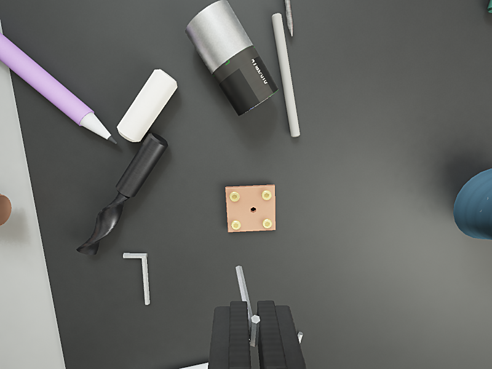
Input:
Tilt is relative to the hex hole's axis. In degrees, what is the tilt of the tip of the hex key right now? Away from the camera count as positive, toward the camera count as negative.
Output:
-15°

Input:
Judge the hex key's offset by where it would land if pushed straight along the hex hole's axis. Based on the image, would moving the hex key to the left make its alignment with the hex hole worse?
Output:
Yes

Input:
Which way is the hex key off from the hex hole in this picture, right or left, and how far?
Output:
Left, 10.7 mm

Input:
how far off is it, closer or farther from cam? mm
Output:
farther, 15.0 mm

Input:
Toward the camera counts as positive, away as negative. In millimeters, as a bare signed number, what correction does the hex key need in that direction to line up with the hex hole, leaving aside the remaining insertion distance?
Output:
15.0

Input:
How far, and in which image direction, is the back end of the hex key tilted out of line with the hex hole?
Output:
8° to the right
